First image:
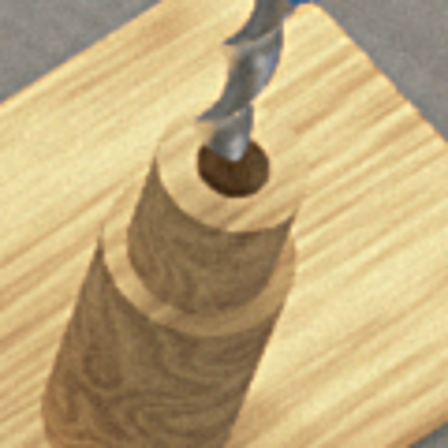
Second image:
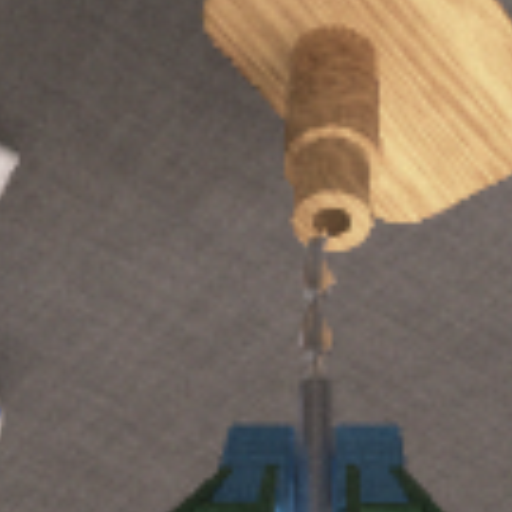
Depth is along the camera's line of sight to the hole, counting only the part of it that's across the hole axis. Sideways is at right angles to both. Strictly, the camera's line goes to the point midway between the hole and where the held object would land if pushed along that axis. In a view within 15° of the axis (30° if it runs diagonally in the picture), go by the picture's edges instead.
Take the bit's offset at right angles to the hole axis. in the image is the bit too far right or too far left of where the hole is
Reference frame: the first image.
too far left

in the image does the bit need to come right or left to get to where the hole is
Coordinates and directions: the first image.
right

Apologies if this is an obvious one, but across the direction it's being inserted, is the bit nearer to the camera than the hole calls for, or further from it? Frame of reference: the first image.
nearer

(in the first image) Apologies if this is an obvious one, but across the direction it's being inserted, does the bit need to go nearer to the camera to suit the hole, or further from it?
further
